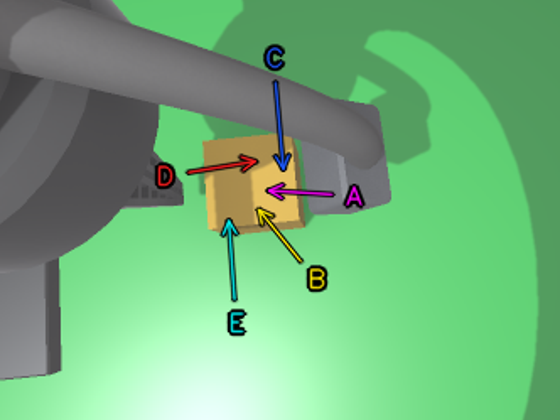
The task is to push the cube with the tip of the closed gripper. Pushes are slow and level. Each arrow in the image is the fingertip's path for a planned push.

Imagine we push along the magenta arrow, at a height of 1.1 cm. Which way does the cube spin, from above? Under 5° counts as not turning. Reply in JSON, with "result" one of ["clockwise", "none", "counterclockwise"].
{"result": "none"}
